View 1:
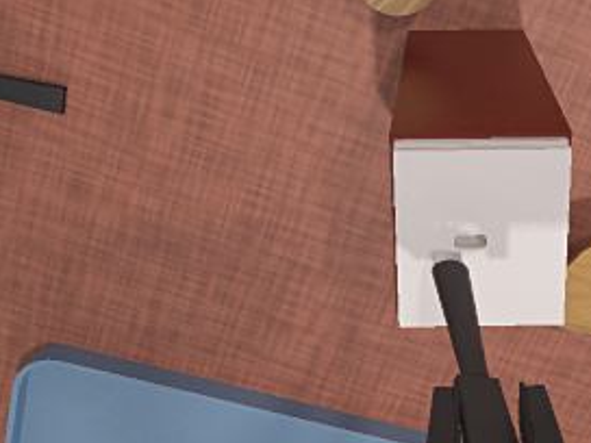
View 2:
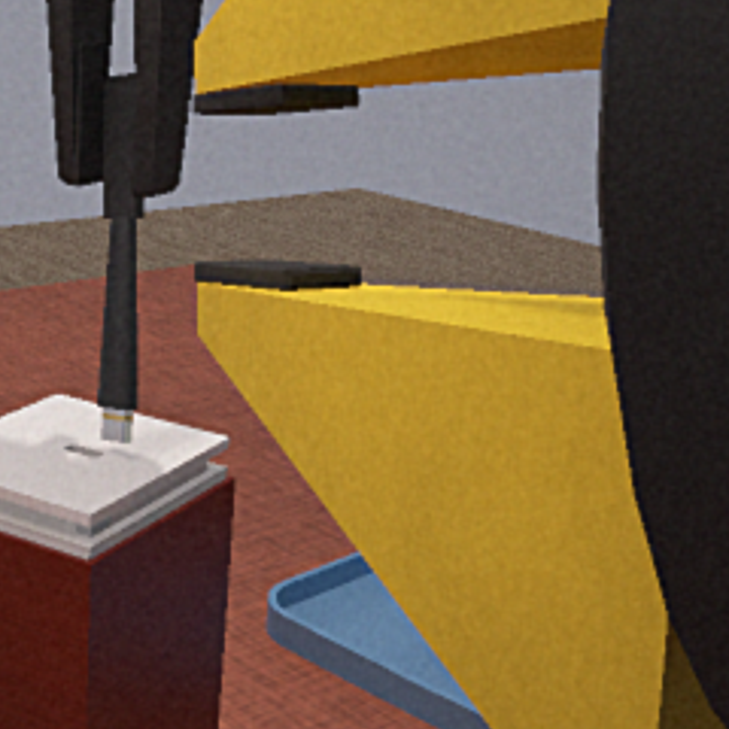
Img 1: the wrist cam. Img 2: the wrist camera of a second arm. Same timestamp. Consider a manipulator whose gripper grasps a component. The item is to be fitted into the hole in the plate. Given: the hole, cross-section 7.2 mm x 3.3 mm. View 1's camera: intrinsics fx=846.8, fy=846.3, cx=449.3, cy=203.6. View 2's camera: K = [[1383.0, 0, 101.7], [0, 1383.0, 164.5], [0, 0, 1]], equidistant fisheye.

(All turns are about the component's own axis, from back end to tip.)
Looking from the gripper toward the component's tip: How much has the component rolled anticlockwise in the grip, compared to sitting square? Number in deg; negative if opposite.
-18
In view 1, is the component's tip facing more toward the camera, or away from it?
away
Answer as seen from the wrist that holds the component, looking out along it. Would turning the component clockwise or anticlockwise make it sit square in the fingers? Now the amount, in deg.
anticlockwise, 18 degrees
